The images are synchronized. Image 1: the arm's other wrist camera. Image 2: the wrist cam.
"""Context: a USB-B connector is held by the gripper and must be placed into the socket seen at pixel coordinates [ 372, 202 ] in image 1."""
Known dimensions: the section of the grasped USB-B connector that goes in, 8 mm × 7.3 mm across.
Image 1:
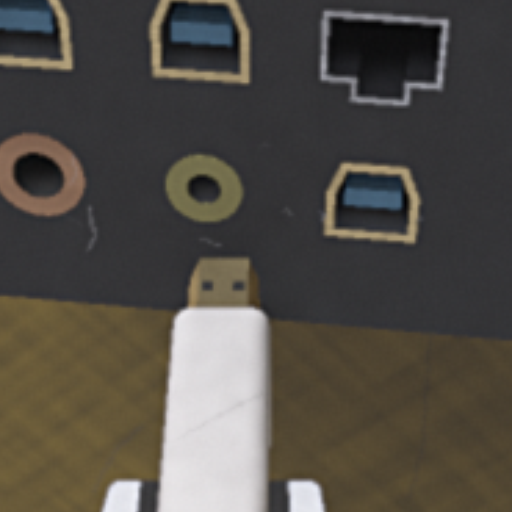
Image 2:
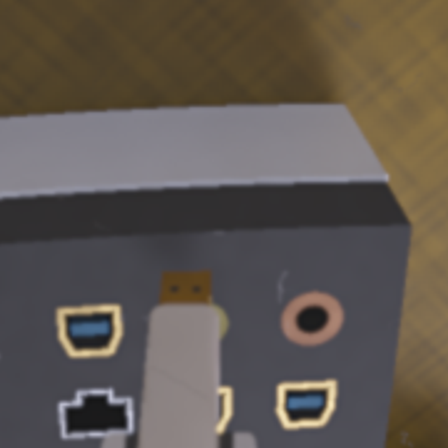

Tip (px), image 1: [225, 284]
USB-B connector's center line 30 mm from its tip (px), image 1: [217, 449]
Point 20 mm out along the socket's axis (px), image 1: [357, 312]
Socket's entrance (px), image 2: [90, 331]
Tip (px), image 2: [187, 288]
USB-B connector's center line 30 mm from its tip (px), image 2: [181, 405]
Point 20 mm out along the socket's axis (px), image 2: [92, 400]
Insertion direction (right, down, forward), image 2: [-0.12, -0.64, 0.76]
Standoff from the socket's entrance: 4.3 mm
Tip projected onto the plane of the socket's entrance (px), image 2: [184, 275]
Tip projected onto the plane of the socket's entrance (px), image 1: [230, 262]
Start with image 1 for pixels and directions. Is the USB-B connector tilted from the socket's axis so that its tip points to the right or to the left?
Left
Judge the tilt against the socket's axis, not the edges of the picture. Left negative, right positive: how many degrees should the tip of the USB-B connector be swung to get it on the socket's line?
6°
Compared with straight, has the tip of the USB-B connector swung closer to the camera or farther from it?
farther
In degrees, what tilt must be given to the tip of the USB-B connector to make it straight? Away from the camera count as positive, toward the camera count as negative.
-4°
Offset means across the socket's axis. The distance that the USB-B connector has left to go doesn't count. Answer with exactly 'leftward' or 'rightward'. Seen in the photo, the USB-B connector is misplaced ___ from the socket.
leftward
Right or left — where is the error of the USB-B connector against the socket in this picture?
Left
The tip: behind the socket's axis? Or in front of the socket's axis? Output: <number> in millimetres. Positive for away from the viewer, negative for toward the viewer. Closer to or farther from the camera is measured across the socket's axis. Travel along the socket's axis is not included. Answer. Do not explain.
+12.0
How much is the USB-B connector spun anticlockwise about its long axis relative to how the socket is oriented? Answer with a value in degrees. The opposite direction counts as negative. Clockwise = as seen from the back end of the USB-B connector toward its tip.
+1
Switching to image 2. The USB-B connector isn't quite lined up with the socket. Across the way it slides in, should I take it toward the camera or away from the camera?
away
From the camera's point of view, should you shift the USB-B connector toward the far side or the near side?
The far side
